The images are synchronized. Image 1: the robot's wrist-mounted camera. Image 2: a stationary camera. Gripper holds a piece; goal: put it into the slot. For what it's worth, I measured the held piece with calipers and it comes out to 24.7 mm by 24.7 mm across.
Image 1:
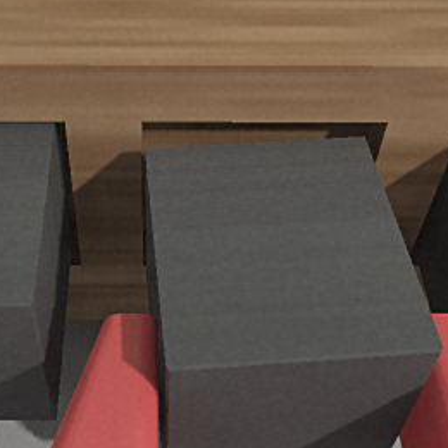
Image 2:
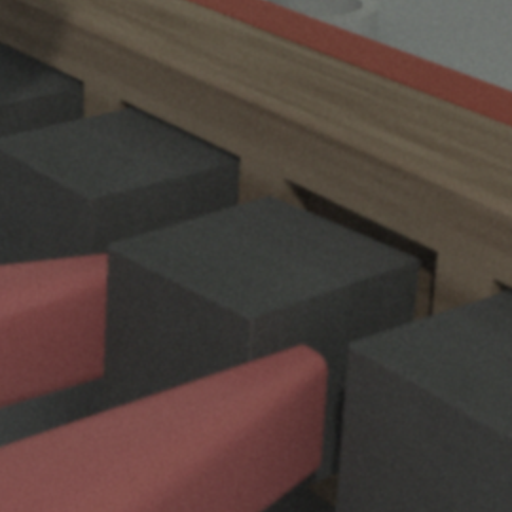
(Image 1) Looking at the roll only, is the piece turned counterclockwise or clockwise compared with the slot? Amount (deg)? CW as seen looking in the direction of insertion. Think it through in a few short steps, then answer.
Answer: Across its leading end, its midline runs from (145, 218) to (344, 206)
Matched to the slot, that would run from (145, 218) to (344, 206)
So it's rolled about 0°
Final answer: 0°
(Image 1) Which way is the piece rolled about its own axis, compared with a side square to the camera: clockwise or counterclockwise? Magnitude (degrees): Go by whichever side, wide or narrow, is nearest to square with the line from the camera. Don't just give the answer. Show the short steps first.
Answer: Across its leading end, its midline runs from (145, 218) to (344, 206)
Square to the camera, that would run from (148, 231) to (346, 192)
So it's rolled about 12° clockwise
Final answer: Clockwise, 12°
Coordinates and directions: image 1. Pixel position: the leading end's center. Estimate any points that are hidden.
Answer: (245, 212)
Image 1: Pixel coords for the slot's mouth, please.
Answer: (252, 201)
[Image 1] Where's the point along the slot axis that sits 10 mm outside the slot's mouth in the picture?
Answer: (260, 268)
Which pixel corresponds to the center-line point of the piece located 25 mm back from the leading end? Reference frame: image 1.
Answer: (284, 400)
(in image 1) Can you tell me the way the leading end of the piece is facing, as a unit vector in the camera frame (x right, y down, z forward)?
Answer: [-0.08, -0.73, 0.68]
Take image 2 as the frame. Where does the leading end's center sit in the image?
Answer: (335, 317)
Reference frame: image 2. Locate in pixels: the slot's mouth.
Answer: (349, 313)
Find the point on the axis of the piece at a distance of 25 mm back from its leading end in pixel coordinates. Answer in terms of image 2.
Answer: (187, 371)
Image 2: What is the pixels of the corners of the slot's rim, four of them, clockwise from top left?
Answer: (283, 177), (438, 251), (418, 456), (271, 367)
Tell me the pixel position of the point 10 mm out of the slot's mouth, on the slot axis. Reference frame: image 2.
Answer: (287, 333)
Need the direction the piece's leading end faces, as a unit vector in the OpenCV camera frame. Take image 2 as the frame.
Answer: [0.80, -0.21, 0.56]
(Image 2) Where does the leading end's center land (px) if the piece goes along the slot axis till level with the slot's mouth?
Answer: (343, 314)
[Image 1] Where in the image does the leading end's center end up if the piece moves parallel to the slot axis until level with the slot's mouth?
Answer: (245, 204)
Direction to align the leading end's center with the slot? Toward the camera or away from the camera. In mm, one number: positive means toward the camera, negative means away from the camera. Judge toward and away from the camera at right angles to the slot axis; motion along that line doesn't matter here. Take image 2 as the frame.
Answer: 1.1
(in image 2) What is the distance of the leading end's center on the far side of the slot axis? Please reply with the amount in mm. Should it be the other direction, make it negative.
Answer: 1.1
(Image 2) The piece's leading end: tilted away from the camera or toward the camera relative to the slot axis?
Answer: Away
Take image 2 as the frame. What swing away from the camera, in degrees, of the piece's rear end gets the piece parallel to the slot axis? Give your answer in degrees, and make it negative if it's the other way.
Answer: 4
